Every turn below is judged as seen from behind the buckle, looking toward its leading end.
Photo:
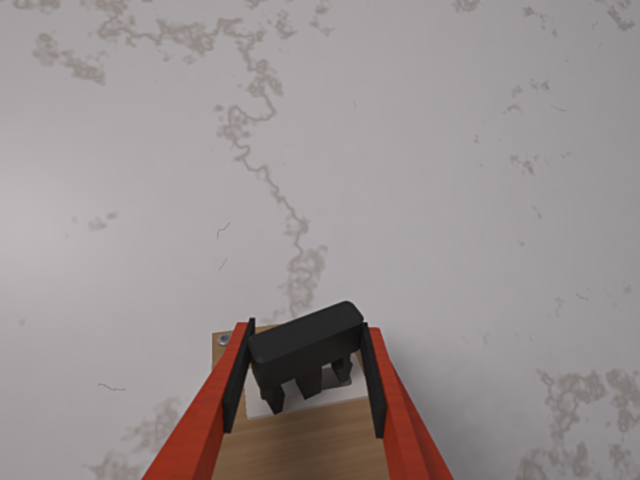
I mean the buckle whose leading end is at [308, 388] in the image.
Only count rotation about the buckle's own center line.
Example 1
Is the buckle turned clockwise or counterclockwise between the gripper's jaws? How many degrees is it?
27.9 deg counterclockwise
